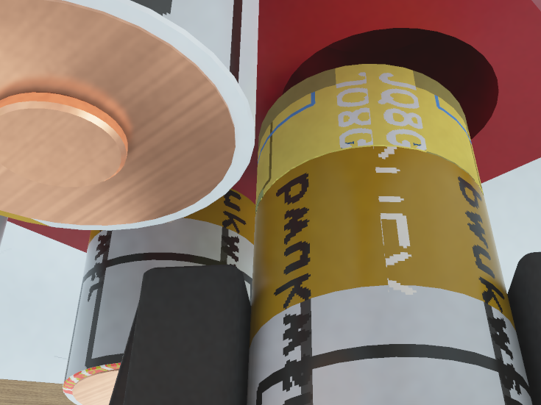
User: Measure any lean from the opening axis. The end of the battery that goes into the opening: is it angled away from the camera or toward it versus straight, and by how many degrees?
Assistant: Away from the camera, 7°
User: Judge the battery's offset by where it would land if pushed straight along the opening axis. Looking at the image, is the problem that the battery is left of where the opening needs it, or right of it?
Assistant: It's left of it.
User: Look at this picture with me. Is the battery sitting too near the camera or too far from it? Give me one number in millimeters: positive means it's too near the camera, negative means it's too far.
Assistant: -3.2 mm
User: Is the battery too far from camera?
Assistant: Yes
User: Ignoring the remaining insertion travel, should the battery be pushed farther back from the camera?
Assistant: No.
